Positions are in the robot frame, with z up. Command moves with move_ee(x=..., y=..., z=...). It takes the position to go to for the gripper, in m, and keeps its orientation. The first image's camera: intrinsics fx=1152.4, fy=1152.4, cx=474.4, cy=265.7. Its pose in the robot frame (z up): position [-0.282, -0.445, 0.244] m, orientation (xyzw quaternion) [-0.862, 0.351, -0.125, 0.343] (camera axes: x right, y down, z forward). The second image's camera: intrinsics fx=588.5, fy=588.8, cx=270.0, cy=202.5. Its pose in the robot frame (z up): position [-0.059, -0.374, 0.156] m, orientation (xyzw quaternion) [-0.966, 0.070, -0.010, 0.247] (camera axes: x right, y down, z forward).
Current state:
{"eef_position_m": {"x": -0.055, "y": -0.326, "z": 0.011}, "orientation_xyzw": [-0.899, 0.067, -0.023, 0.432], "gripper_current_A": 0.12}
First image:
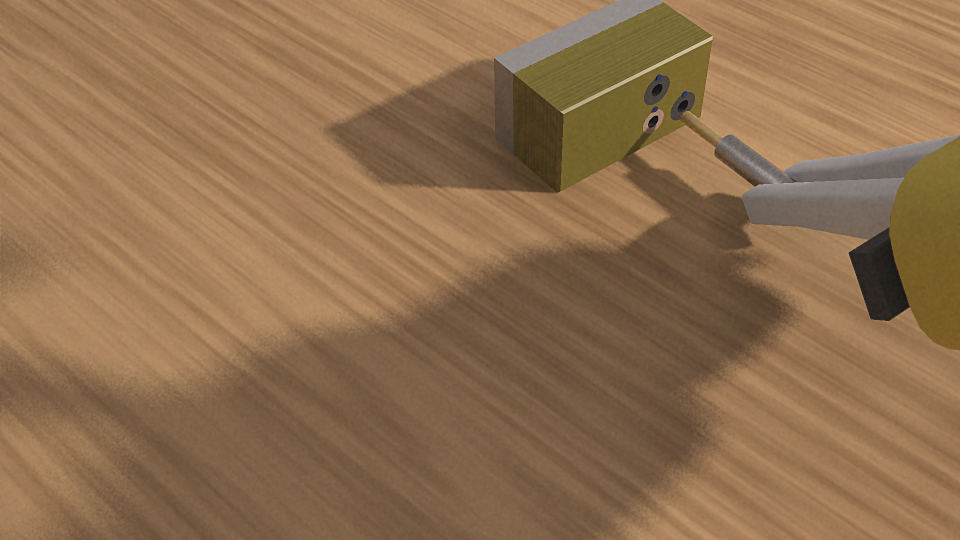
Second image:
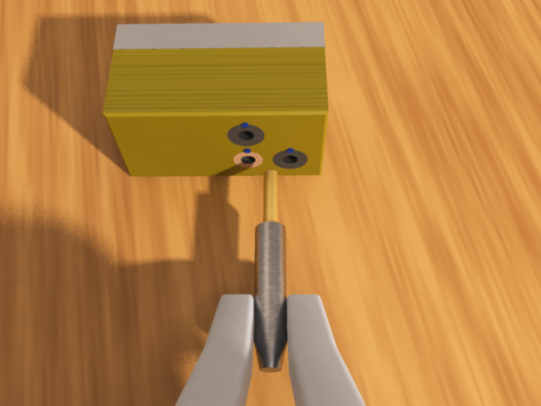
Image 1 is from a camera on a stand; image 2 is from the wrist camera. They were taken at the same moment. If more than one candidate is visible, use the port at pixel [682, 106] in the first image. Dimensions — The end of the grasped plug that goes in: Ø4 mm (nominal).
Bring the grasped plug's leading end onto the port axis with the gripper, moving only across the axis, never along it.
move_ee(x=-0.049, y=-0.327, z=0.008)
